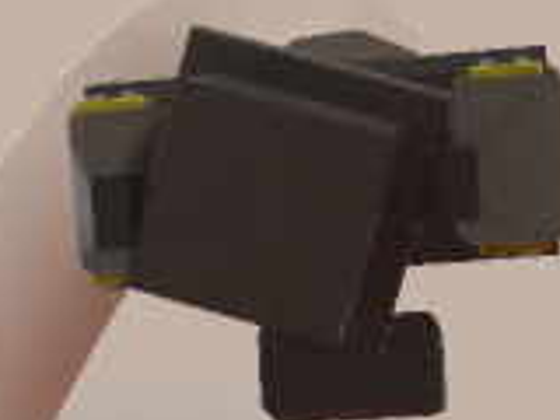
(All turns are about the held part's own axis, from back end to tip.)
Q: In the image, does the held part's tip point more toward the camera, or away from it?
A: Toward
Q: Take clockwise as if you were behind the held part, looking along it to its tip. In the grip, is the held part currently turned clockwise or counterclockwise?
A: Counterclockwise
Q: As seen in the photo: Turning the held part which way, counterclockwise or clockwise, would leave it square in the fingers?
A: Counterclockwise
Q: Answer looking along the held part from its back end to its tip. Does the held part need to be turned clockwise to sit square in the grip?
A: Yes
